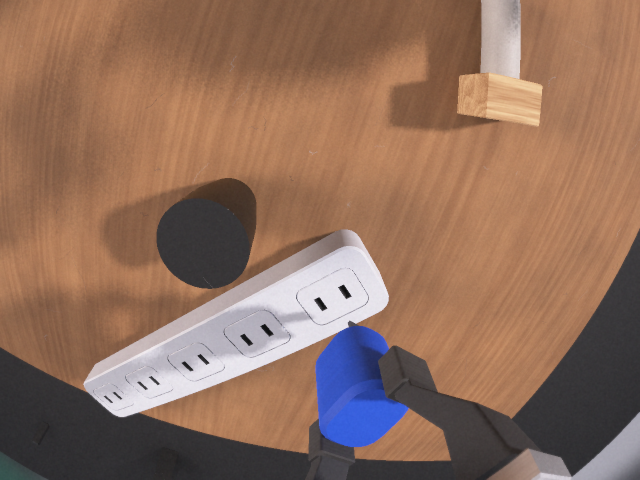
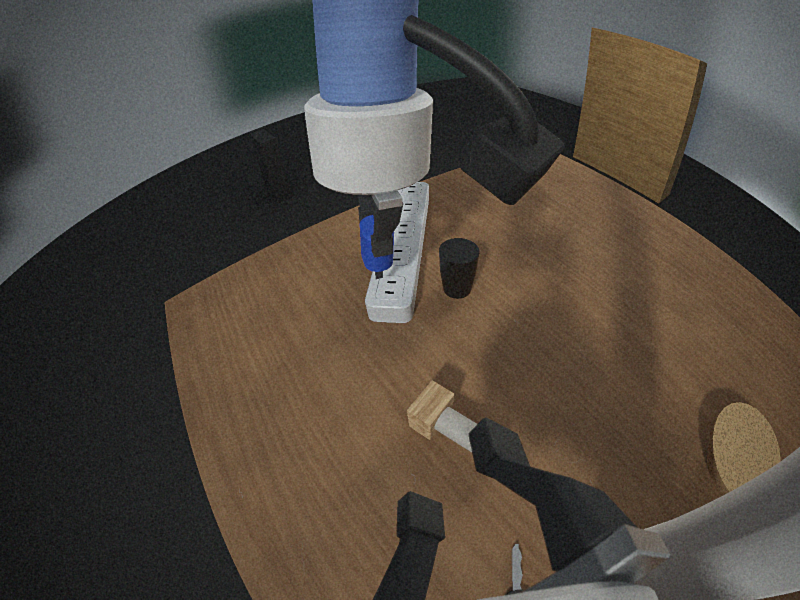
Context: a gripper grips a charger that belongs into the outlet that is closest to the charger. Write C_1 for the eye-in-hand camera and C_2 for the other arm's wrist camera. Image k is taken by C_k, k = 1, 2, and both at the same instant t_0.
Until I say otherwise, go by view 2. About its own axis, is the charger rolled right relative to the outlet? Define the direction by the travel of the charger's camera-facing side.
Yes
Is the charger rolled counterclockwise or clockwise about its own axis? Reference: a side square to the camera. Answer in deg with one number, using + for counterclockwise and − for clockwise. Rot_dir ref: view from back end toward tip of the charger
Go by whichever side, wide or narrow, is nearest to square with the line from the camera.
16
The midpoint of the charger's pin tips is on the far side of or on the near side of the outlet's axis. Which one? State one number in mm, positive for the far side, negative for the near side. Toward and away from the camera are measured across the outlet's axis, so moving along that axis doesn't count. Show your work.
View 2: tip at (377, 272), outlet at (390, 287)
View 1: tip at (345, 335), outlet at (332, 298)
Let g be the gap along the axis, d the offset away from view 2's camera, and s the offset to the right in view 2
s ≈ -9.4 mm
In view 2 it looks 13.6 mm out along the axis: 0.71 g + 0.7 d + 0.02 s = 13.6
In view 1 it looks 3.6 mm across the axis (right is positive): -0.78 d - 0.62 s = 3.6
Solving: g = 16.6 mm, d = 2.9 mm
Answer: 2.9
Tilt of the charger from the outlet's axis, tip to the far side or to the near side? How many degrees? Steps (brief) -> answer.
If it were straight, the charger would be seen about 48° from end-on
It's seen about 41° from end-on
Its back end leans 48 - 41 = 7° to the near side, so its tip points to the far side
Answer: 7 degrees to the far side
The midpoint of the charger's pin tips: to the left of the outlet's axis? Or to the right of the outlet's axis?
Left
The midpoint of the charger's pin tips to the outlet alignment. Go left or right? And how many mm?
9.4 mm right
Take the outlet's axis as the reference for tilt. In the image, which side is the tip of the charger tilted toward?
Left
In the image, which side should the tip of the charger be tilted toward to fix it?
Right
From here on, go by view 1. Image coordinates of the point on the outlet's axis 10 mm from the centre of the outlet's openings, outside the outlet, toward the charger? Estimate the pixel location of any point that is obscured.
(334, 311)
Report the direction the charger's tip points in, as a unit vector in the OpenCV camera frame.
[-0.05, -0.25, 0.97]
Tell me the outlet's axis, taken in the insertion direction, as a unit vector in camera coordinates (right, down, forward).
[-0.04, -0.40, 0.91]
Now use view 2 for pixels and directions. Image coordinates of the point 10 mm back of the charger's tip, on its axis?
(377, 264)
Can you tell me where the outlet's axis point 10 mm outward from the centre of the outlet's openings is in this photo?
(389, 278)
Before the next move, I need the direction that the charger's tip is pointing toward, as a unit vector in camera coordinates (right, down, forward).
[-0.06, 0.58, 0.81]
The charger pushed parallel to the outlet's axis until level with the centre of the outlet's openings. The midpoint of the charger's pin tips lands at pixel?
(379, 286)
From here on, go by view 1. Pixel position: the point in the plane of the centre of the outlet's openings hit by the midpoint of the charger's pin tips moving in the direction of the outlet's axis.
(342, 313)
